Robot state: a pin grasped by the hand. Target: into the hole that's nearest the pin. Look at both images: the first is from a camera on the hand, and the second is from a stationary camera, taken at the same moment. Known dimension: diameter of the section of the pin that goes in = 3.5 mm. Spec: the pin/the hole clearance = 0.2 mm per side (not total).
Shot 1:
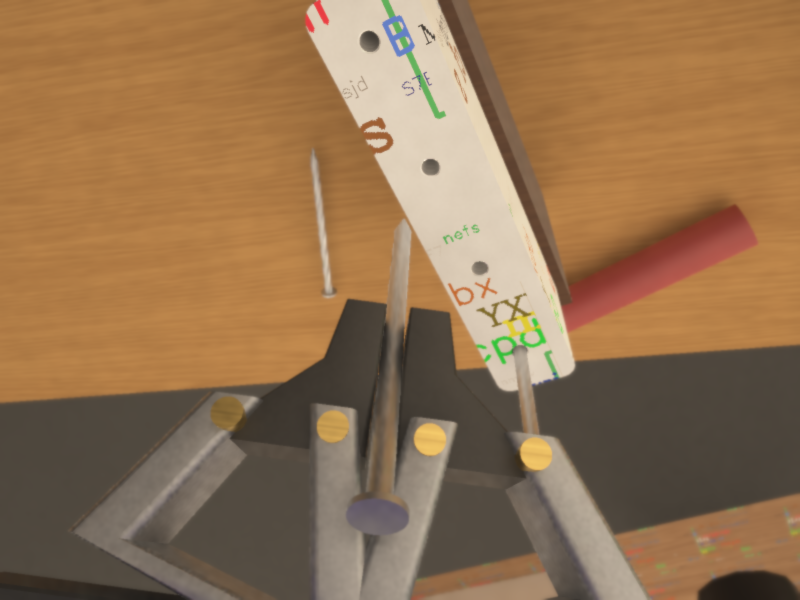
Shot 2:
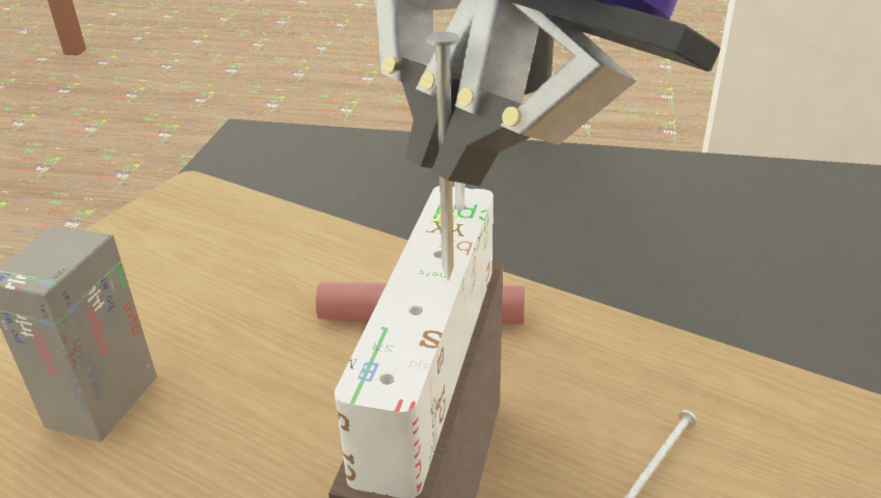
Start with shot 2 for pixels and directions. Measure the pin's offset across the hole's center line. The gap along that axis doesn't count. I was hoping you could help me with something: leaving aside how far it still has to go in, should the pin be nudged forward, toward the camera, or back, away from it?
forward

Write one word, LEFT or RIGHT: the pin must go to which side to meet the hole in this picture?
LEFT

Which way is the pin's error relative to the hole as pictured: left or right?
Right

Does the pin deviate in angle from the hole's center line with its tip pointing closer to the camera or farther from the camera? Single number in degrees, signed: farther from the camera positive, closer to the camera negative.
-2
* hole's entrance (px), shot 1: (430, 167)
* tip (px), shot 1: (404, 219)
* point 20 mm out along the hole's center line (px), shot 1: (427, 210)
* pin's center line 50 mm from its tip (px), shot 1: (389, 384)
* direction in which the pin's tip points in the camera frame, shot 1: [0.05, -0.61, 0.79]
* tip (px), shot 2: (448, 280)
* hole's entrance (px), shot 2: (416, 310)
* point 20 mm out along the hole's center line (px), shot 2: (413, 255)
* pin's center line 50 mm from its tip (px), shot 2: (444, 123)
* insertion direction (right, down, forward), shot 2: [0.02, 0.82, 0.57]
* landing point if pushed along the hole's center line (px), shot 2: (448, 302)
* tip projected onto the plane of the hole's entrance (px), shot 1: (406, 202)
